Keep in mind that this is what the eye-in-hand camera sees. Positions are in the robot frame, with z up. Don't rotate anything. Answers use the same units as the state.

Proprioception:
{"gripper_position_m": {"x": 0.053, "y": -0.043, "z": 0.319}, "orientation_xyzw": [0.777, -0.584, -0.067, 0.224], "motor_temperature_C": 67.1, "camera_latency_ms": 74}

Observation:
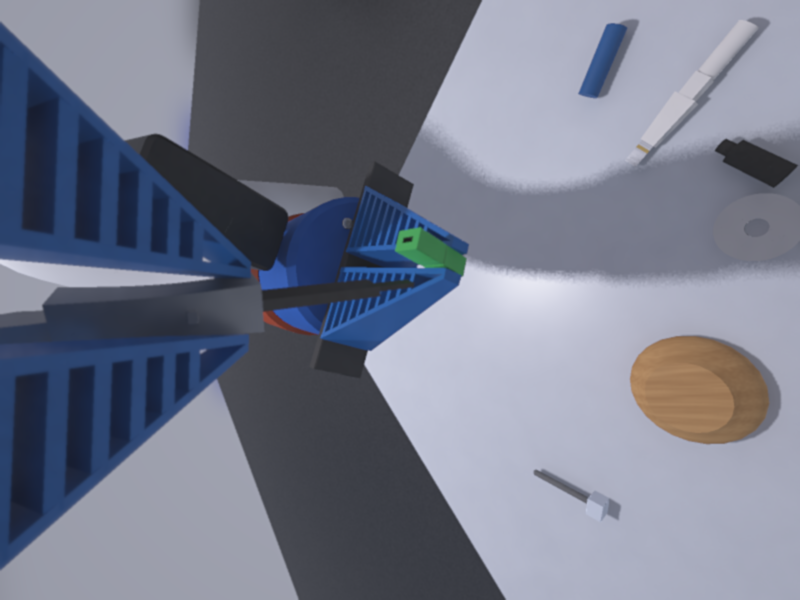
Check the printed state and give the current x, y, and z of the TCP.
{"x": 0.053, "y": -0.043, "z": 0.319}
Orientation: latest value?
[0.777, -0.584, -0.067, 0.224]
